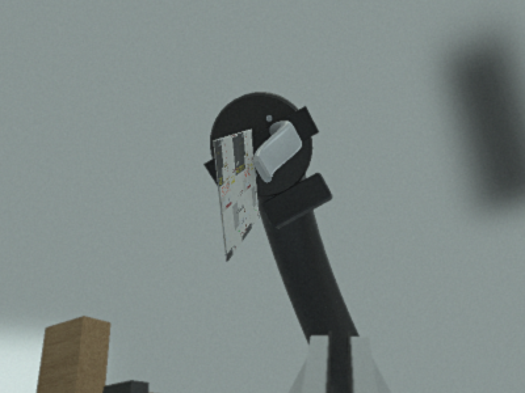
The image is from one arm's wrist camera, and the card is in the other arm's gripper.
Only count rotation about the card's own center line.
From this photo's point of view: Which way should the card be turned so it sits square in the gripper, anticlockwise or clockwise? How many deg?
26° anticlockwise
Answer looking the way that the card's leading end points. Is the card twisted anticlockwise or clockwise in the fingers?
Anticlockwise
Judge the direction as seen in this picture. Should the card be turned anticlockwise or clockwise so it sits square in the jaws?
Anticlockwise
